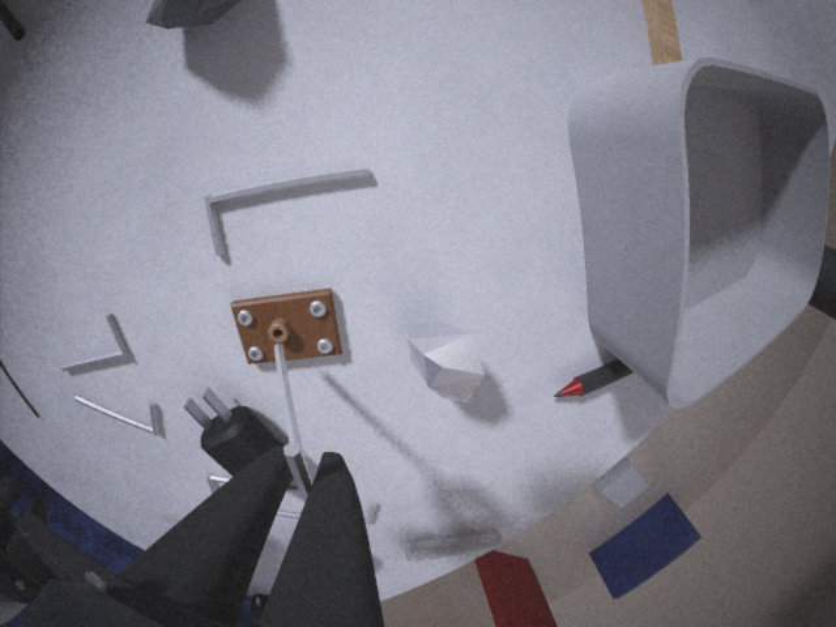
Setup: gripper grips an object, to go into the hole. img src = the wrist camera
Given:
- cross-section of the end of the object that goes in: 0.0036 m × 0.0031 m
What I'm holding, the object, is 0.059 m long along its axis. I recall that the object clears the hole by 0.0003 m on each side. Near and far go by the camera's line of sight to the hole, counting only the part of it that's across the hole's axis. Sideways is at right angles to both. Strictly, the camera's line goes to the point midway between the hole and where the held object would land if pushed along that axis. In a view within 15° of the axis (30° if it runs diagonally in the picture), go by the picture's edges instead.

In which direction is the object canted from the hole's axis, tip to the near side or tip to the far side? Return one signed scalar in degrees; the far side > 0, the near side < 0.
-2
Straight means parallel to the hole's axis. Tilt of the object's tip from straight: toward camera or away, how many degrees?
Toward, 2°
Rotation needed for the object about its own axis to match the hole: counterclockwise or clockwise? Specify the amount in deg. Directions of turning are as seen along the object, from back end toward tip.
Hard to tell from this view: somewhere between 5° clockwise and 30° counterclockwise. I'd look again from closer, or from another side.
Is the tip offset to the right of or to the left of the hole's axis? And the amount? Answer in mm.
1.9 mm right
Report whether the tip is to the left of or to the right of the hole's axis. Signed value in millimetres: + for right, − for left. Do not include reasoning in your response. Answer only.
1.9
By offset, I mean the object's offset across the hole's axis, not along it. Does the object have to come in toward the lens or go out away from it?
in
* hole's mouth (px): (278, 334)
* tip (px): (278, 347)
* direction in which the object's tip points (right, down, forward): [-0.39, -0.53, 0.75]
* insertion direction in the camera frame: [-0.16, -0.40, 0.90]
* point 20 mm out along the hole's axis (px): (265, 364)
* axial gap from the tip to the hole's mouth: 3.5 mm
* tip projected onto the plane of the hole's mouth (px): (280, 342)
